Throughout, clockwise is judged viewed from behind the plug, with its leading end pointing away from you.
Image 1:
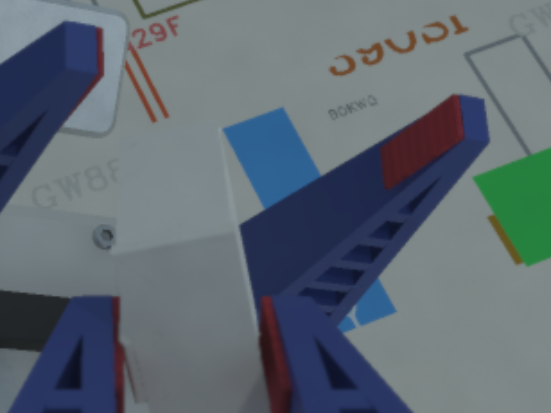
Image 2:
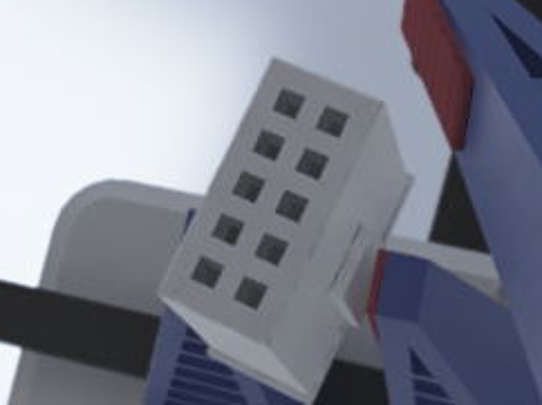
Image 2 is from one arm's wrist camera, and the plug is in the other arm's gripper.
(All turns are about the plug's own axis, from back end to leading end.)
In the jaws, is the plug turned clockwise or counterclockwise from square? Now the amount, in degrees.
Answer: 13 deg counterclockwise
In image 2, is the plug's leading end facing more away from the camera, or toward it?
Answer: Toward
